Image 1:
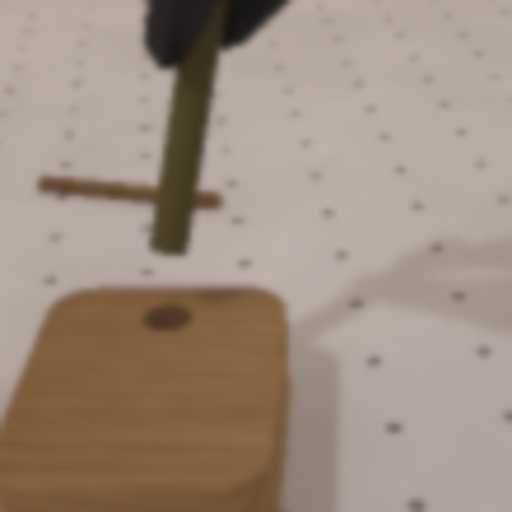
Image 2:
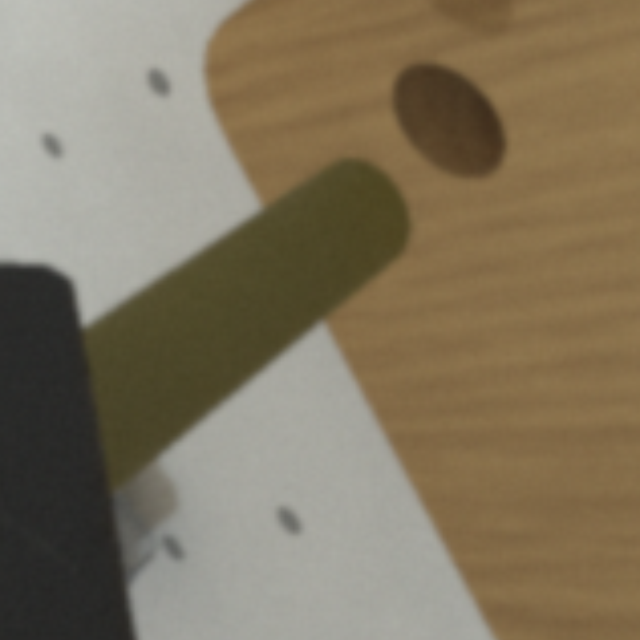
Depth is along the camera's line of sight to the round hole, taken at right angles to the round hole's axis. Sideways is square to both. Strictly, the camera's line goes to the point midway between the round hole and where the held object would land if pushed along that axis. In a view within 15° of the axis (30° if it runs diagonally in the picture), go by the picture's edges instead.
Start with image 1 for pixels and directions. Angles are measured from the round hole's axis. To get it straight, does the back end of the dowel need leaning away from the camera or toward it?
Toward the camera
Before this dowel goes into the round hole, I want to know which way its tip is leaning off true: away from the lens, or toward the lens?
Toward the lens
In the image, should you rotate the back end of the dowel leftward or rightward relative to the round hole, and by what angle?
Leftward, 13.8°
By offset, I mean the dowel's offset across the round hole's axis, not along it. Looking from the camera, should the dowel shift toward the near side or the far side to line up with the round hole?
Near side
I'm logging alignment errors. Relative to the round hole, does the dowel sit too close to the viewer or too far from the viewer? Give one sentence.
It sits too far from the viewer.
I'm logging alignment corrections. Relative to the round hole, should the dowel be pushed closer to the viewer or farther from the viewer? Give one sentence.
It should be pushed closer to the viewer.
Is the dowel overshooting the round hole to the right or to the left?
right
